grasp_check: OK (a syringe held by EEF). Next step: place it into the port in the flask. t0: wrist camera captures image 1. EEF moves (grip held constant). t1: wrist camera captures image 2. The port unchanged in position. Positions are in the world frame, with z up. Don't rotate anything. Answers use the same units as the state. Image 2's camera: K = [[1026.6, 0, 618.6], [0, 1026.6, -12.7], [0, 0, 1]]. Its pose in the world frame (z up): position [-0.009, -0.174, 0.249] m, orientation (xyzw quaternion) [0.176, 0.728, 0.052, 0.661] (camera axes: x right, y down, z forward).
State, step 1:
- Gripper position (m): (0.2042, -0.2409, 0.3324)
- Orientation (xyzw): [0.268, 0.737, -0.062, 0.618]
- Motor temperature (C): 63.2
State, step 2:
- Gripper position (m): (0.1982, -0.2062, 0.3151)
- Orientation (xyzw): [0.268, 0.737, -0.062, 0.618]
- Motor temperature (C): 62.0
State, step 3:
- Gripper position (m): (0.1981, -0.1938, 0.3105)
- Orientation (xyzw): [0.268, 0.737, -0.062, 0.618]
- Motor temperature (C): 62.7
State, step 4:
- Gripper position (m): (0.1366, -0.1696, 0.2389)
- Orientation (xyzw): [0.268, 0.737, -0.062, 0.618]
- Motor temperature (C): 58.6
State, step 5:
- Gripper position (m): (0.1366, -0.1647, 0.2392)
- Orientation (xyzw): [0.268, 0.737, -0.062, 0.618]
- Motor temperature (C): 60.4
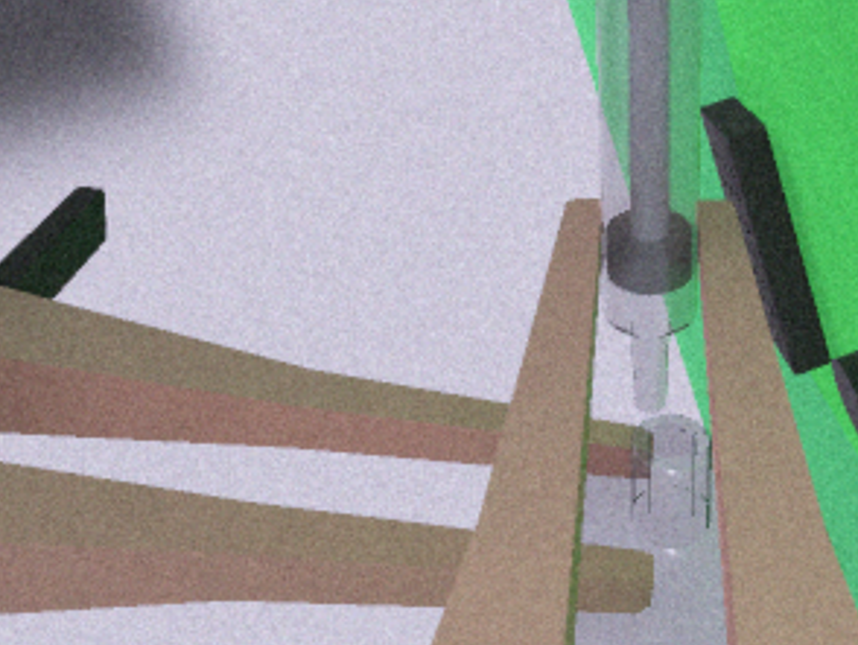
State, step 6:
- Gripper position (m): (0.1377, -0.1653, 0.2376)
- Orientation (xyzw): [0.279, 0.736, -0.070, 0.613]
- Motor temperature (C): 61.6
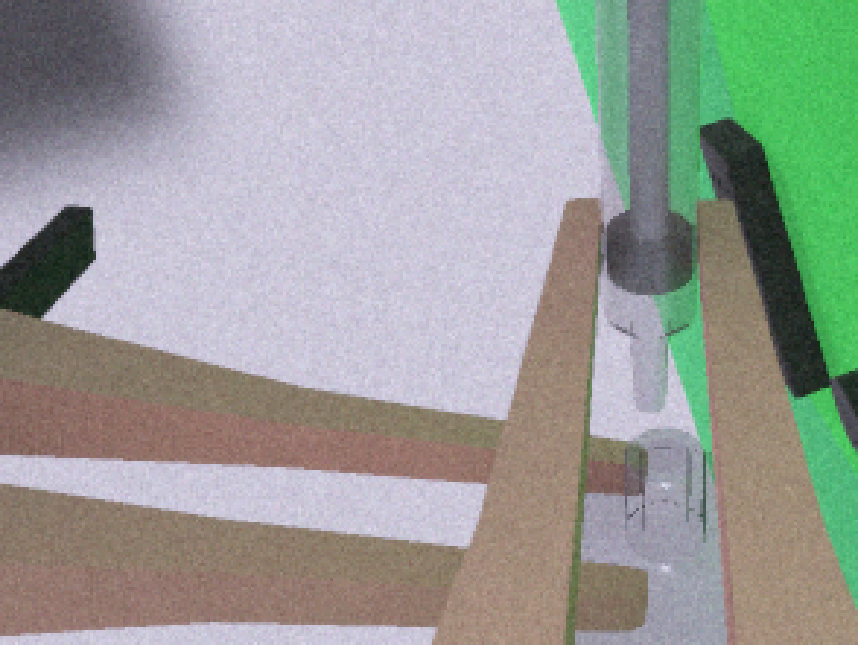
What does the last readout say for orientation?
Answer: [0.279, 0.736, -0.070, 0.613]
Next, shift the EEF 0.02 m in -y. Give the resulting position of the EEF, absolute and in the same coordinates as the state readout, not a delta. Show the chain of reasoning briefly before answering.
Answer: Now at (0.1377, -0.1653, 0.2376)
Move by (0.0000, -0.0200, 0.0000)
x: 0.1377 + 0.0000 = 0.1377
y: -0.1653 - 0.0200 = -0.1853
z: 0.2376 + 0.0000 = 0.2376
=> (0.1377, -0.1853, 0.2376)
